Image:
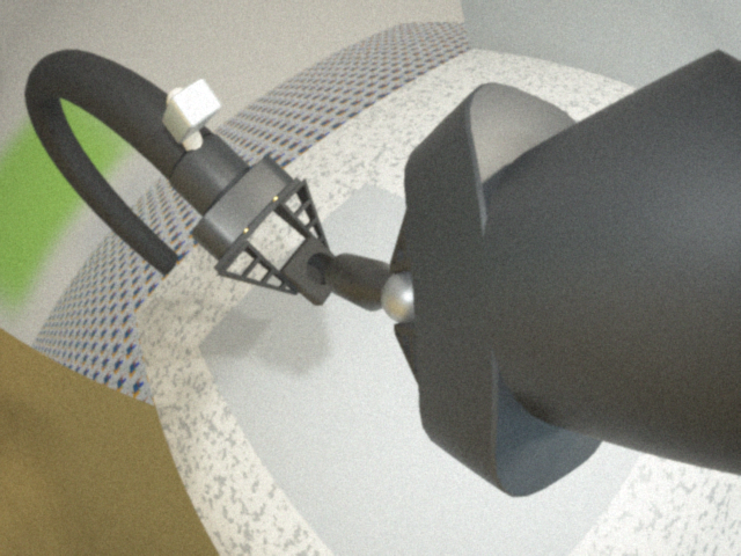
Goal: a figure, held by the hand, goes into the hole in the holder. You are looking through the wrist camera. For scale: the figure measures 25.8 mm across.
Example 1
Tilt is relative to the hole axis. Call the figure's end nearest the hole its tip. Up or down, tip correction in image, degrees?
Down 17°
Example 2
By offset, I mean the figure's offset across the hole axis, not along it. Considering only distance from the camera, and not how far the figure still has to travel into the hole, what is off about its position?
It is too close to the camera
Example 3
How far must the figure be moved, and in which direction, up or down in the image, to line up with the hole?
8.2 mm up
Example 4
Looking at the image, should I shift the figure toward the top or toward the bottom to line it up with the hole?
Shift it toward the top of the image.
